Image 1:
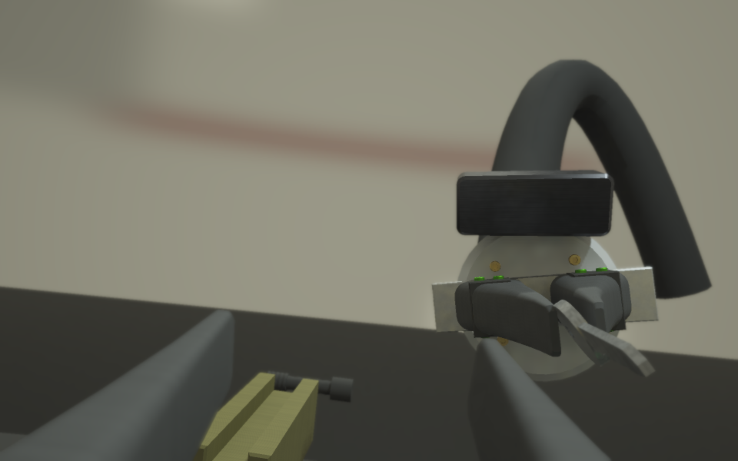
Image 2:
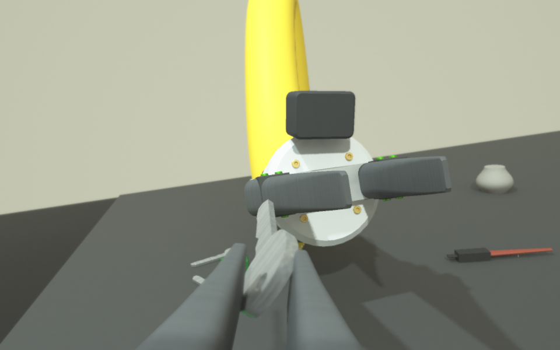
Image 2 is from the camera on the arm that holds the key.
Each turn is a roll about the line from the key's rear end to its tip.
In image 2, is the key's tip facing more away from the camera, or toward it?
away
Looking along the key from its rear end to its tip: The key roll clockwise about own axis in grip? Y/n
yes
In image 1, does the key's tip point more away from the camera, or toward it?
toward
